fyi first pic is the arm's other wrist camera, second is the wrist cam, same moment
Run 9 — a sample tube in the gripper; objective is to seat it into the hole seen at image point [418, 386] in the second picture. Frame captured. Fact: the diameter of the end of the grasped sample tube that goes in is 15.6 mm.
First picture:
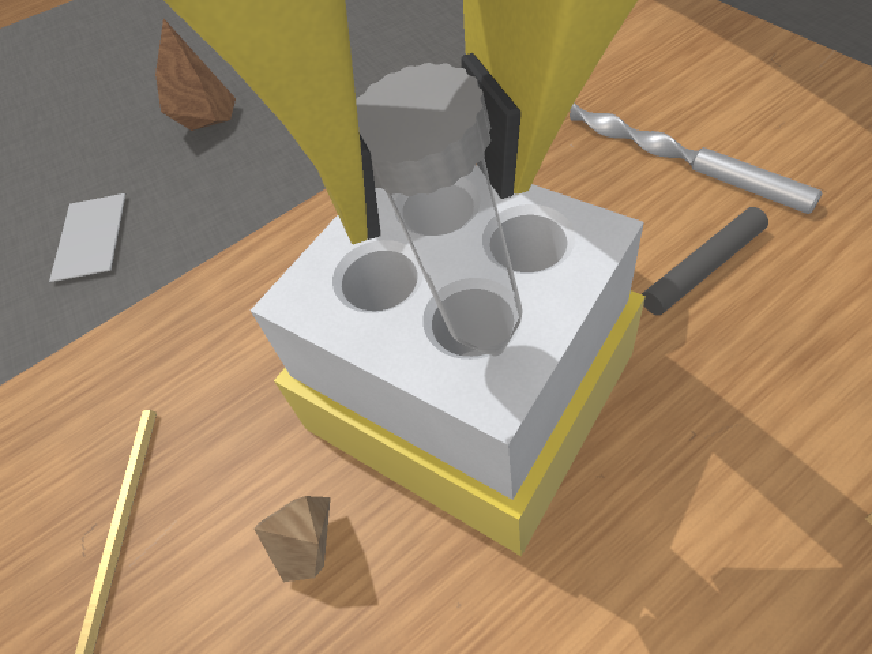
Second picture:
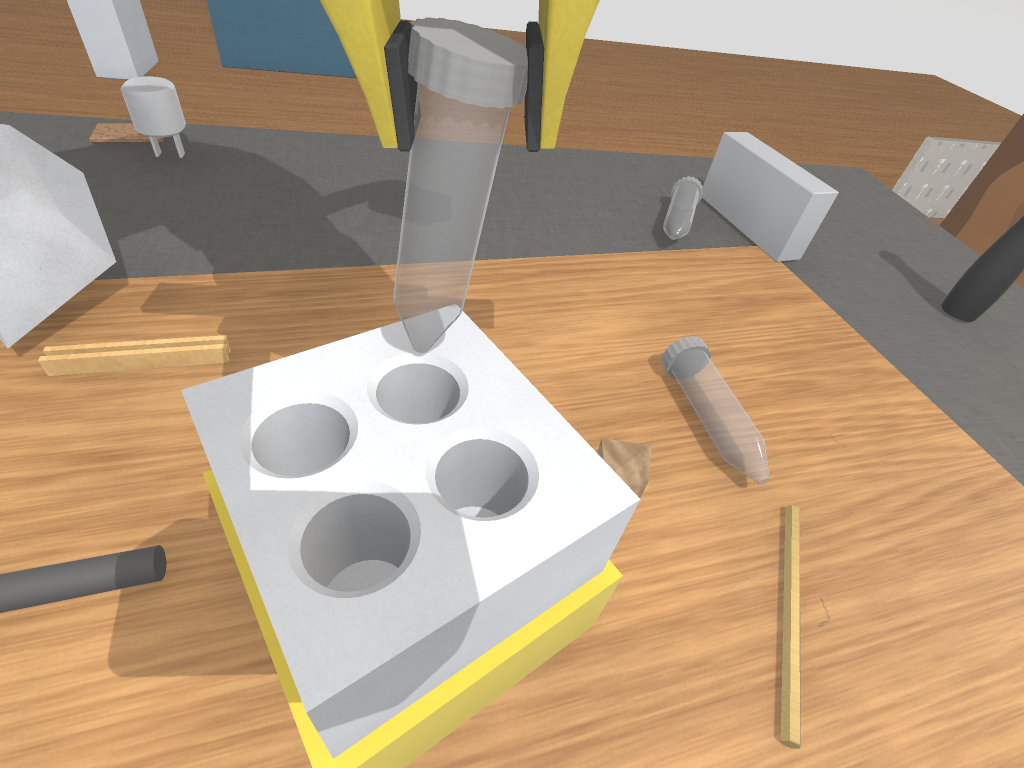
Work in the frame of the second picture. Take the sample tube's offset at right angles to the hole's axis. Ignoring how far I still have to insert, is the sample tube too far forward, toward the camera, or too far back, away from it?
It's too far back.

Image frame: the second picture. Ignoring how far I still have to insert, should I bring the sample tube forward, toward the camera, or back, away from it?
I should bring it forward.

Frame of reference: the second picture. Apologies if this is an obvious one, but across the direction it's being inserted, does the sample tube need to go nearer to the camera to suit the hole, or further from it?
nearer

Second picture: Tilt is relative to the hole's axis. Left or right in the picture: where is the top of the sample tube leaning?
Right

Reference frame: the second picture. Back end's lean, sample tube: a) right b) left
a

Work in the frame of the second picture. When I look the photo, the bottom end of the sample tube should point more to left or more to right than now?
right
